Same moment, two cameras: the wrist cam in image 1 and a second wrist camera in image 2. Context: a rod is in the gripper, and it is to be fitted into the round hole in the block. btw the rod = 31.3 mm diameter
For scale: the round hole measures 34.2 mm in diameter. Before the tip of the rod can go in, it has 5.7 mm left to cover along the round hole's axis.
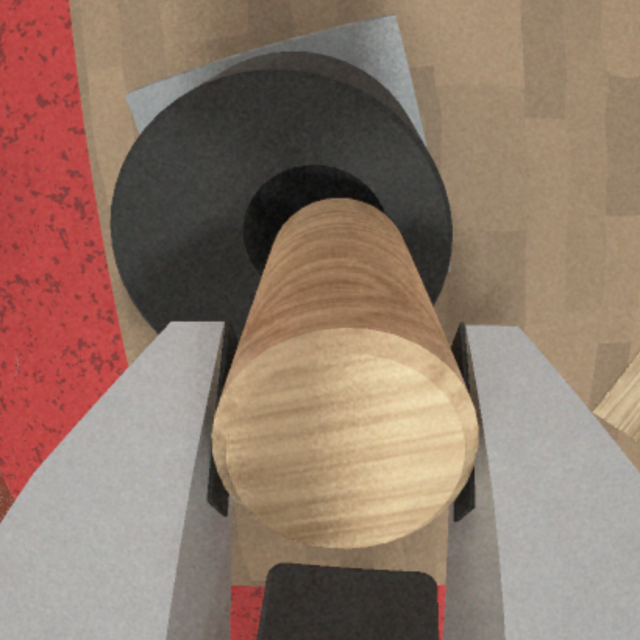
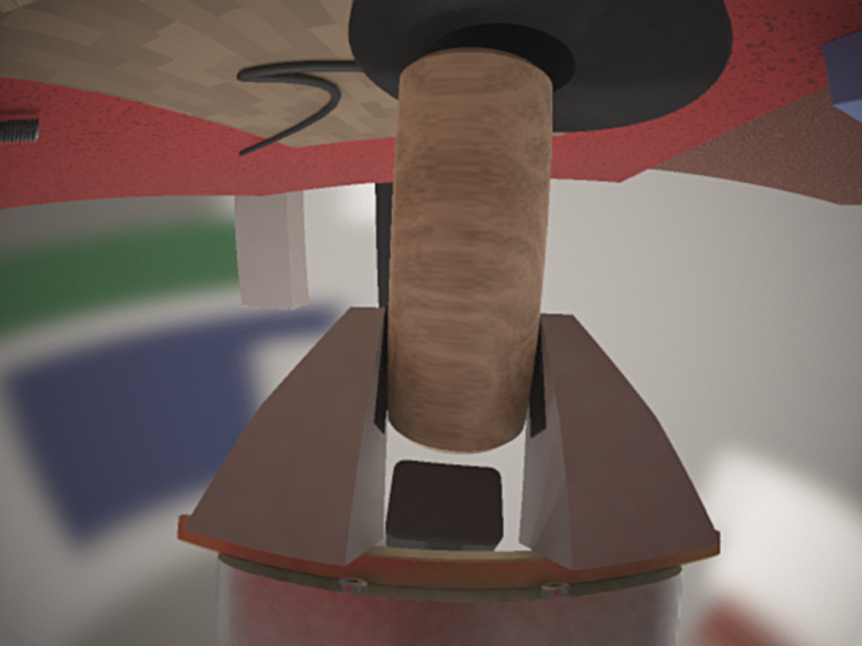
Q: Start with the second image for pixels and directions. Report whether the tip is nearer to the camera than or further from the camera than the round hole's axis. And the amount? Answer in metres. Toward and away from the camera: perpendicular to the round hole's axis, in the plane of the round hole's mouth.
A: nearer, 0.0053 m
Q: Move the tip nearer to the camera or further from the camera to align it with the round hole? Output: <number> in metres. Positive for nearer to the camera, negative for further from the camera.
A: -0.0053
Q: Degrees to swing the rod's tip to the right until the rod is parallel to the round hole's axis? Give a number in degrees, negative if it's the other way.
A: -2
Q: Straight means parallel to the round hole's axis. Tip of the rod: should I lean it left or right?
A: Left.
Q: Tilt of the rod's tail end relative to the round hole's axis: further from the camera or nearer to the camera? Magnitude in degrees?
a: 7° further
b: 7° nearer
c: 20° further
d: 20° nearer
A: a
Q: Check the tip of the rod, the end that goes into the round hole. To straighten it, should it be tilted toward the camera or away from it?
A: Away from it
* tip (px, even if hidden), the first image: (339, 263)
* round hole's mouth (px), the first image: (315, 235)
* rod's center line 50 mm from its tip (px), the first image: (342, 360)
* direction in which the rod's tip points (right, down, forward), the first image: [0.06, -0.42, 0.91]
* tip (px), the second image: (476, 76)
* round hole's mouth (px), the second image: (500, 67)
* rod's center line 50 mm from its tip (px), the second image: (464, 310)
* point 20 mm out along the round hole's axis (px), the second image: (501, 145)
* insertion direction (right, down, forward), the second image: [0.03, -0.99, -0.10]
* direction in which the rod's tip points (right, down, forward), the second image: [0.05, -0.97, -0.23]
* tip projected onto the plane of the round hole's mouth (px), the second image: (476, 55)
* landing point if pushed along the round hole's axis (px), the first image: (339, 253)
